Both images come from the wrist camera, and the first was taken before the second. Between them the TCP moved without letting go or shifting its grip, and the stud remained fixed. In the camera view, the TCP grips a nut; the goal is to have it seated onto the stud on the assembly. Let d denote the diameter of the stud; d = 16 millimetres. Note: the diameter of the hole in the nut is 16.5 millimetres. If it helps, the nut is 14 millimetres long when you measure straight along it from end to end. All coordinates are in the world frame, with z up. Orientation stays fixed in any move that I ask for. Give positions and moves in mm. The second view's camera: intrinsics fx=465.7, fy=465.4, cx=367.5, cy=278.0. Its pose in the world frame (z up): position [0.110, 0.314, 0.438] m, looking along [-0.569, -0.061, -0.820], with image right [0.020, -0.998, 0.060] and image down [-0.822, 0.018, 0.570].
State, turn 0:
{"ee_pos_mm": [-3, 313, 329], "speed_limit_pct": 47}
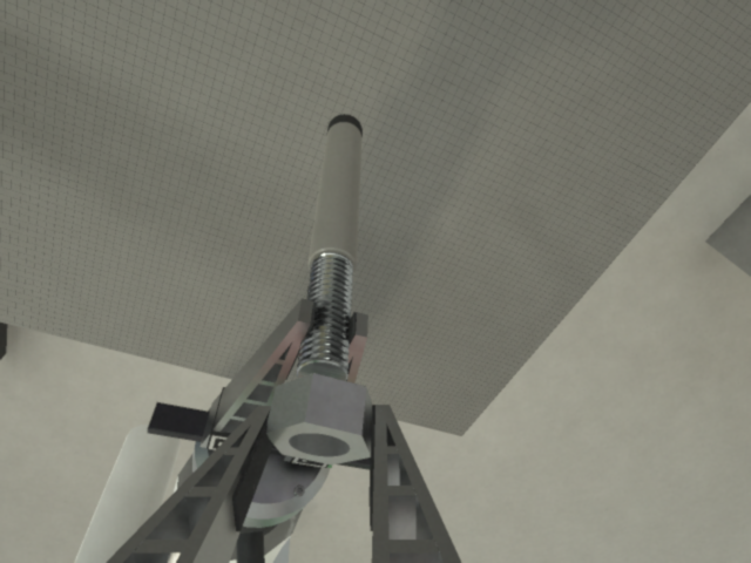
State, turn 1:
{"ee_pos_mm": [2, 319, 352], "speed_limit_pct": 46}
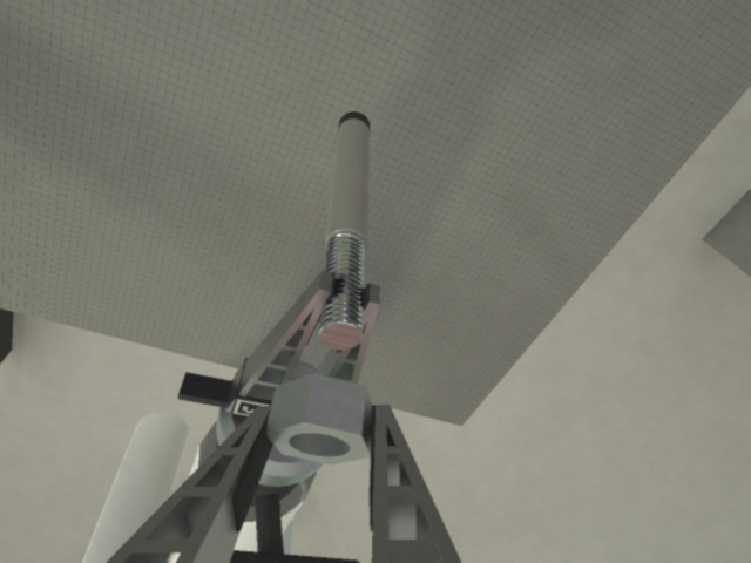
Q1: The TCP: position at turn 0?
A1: [-3, 313, 329]
